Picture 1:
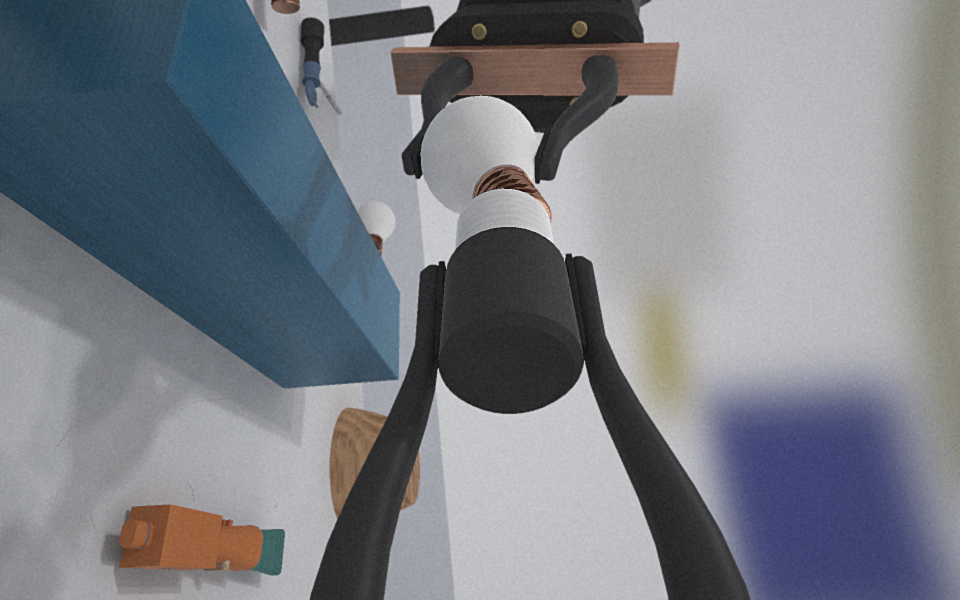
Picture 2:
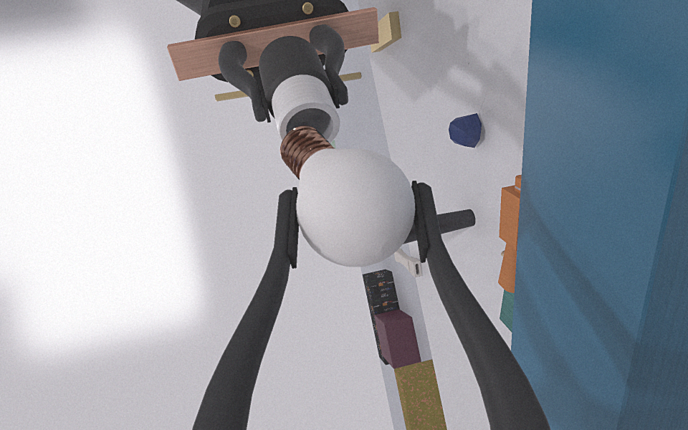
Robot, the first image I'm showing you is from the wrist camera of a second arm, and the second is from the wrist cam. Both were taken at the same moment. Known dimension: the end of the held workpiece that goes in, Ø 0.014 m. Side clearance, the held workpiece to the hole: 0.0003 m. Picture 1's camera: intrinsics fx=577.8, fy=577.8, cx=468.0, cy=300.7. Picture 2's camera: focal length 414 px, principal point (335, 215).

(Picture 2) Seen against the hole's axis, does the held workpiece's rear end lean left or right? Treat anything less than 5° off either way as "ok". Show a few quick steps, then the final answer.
Leading end at (299, 145)
30 mm back along its center line: (352, 204)
If it were straight, that would be at (320, 218)
The difference has a component of 34.0 px right
At about 3.92 px/mm, that's 34.0 / 3.92 = 8.7 mm
Its rear end leans asin(8.7 / 30) = 17° that way, so its leading end points left
Answer: Right
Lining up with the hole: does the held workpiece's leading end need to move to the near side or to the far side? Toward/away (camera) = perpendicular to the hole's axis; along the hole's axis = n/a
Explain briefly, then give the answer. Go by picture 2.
Picture 2: leading end at (299, 145), hole at (309, 128)
Picture 1: leading end at (522, 224), hole at (503, 229)
Let g be the gap along the axis, d the offset away from picture 2's camera, and s the offset to the right in picture 2
s ≈ -4.3 mm
In picture 2 it looks 3.6 mm out along the axis: 0.61 g + 0.79 d + 0.02 s = 3.6
In picture 1 it looks 0.8 mm out along the axis: 0.54 g - 0.84 d + 0.09 s = 0.8
Solving: g = 4.3 mm, d = 1.3 mm
Answer: Near side
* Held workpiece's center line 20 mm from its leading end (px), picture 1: (493, 180)
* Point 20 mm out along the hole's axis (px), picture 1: (500, 182)
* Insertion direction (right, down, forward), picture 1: [-0.02, 0.64, -0.77]
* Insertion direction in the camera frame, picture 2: [-0.23, -0.73, 0.64]
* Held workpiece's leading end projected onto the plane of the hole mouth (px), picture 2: (297, 136)
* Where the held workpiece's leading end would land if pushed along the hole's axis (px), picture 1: (523, 235)
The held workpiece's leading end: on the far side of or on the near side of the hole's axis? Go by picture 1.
Far side
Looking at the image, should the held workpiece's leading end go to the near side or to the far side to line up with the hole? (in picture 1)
Near side
